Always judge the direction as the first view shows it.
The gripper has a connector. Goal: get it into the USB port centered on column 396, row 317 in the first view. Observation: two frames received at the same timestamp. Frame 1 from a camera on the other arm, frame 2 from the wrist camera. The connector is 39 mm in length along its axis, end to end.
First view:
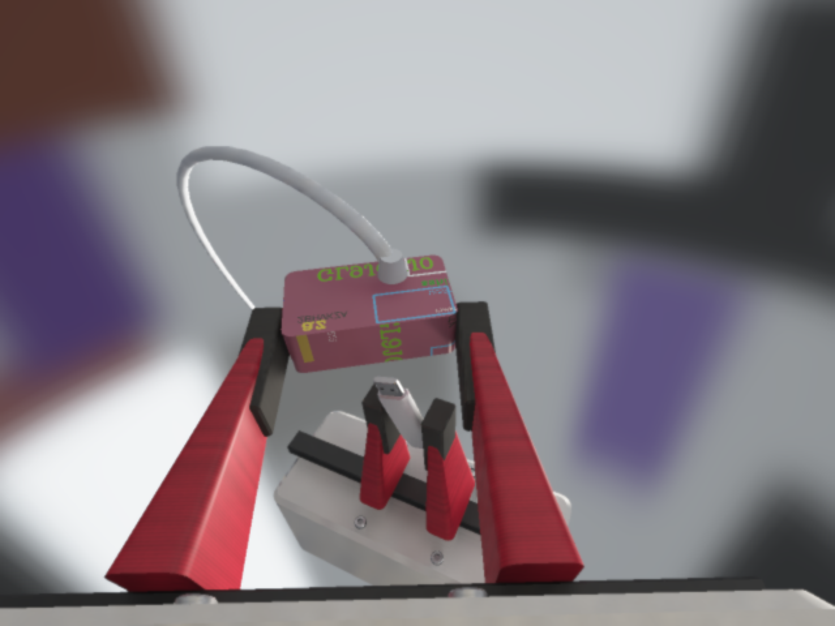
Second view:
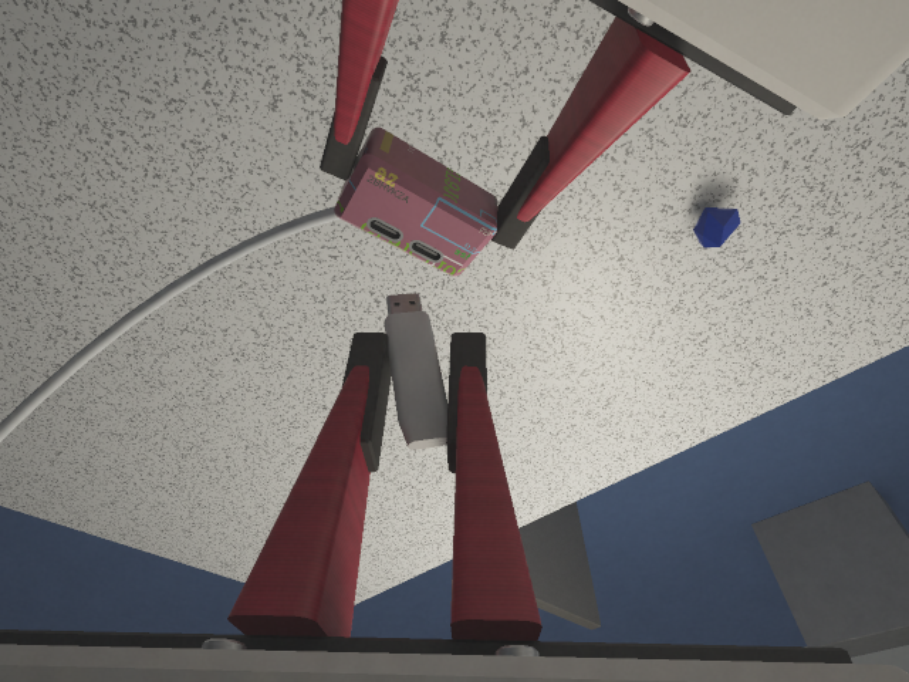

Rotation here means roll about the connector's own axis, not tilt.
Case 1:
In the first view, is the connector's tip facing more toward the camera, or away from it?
toward
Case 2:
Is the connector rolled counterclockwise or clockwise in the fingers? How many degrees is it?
counterclockwise, 7°
